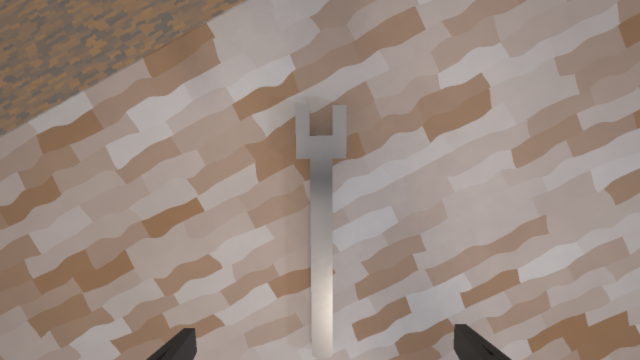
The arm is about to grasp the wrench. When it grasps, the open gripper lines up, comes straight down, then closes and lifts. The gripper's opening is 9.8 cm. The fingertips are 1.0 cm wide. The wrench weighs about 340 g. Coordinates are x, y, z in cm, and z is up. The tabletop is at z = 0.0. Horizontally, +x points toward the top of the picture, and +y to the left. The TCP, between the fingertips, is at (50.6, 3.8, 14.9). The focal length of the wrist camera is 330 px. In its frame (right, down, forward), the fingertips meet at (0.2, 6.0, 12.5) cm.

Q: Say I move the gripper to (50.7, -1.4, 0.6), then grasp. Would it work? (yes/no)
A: no

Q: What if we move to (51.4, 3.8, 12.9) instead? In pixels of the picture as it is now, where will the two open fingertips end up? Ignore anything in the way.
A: (212, 294) and (436, 291)

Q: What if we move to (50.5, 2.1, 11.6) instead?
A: (256, 298) and (461, 295)

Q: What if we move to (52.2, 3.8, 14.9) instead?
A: (193, 300) and (456, 296)
